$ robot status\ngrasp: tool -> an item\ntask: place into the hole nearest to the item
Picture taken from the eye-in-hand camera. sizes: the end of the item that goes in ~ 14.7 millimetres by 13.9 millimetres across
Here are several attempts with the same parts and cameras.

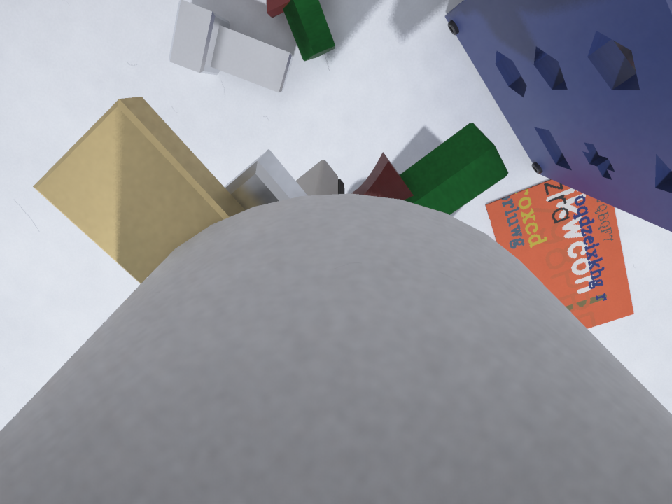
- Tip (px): (489, 148)

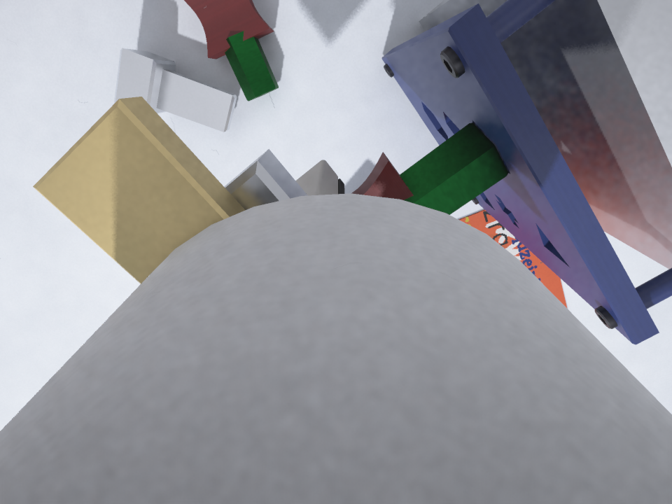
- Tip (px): (489, 148)

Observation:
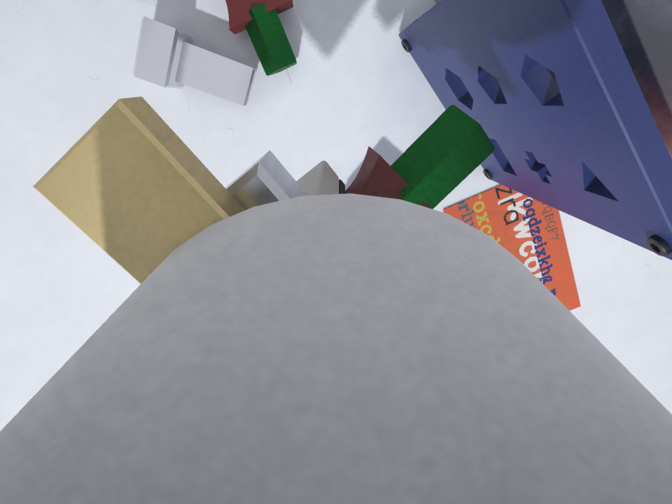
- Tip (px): (471, 127)

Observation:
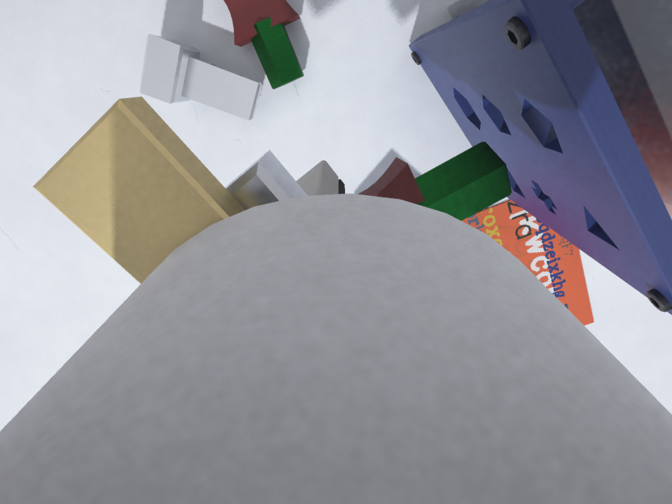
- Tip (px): (495, 168)

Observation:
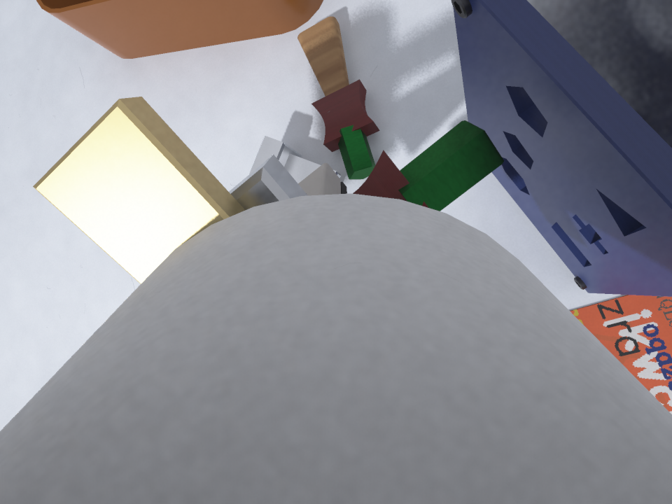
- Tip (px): (484, 144)
